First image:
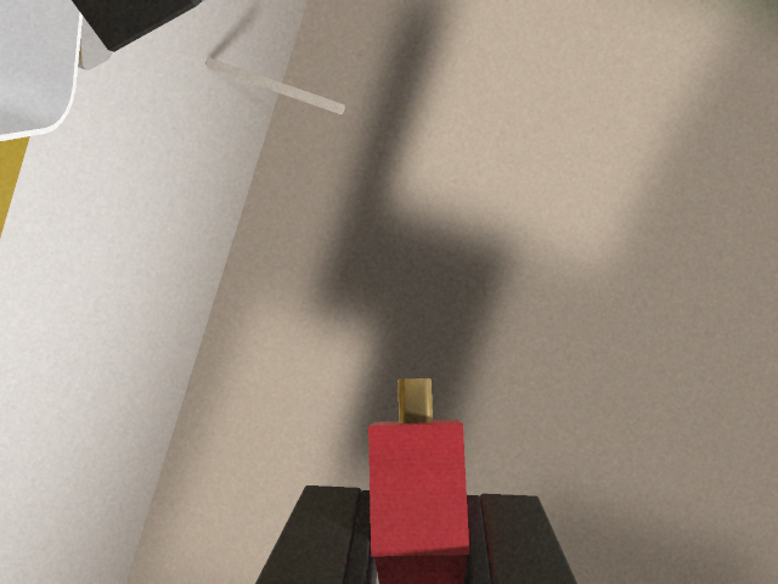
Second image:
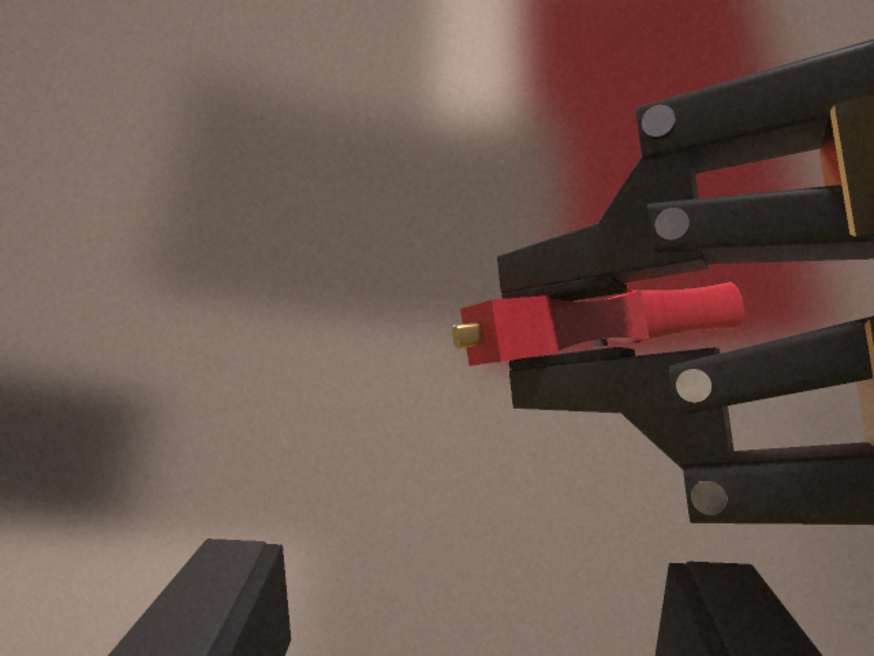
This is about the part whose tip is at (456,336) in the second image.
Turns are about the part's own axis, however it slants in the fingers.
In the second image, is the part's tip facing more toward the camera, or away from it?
Toward
